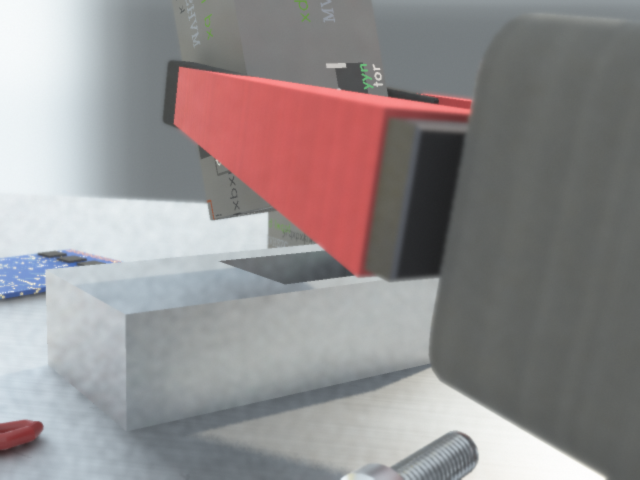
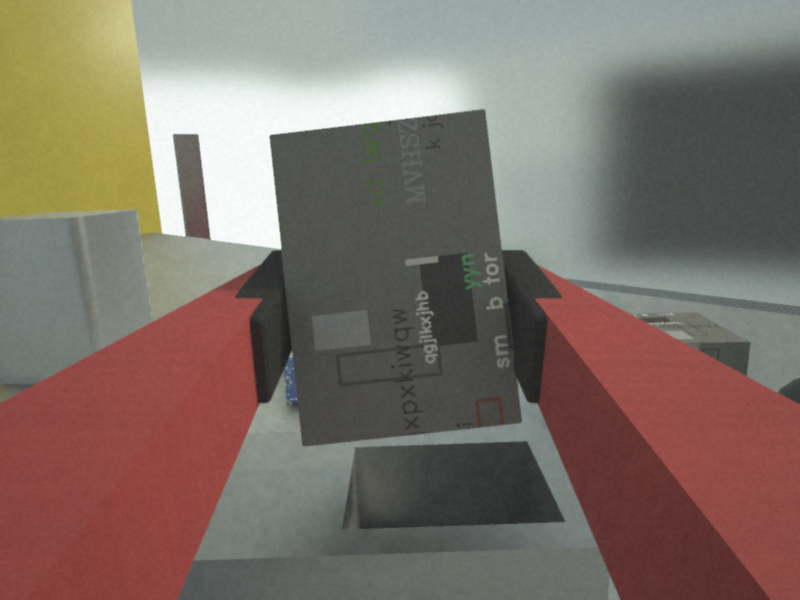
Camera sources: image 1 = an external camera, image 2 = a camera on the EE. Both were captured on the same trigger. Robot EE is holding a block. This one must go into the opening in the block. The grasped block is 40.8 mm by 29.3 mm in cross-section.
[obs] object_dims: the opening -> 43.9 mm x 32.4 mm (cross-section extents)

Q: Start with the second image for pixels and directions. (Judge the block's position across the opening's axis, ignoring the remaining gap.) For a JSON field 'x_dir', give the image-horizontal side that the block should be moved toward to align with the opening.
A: right

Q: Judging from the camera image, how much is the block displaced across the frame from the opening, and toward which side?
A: 7.2 mm toward the left

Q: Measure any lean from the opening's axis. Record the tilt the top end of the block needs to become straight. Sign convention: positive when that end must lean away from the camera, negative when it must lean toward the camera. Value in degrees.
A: -14°

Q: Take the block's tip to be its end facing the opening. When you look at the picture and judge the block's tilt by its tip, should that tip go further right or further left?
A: The tip should go further left.

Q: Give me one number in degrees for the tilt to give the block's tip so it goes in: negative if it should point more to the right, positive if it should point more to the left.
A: +5°

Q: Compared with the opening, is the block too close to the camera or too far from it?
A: Too close
